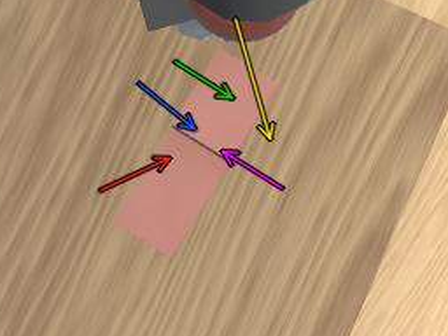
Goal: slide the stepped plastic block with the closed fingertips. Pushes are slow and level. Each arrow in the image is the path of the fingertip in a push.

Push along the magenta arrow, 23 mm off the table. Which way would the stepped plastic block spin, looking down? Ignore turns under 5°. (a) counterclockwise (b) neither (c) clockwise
b

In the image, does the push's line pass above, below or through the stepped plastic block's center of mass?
Through it

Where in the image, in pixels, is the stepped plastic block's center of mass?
(204, 140)
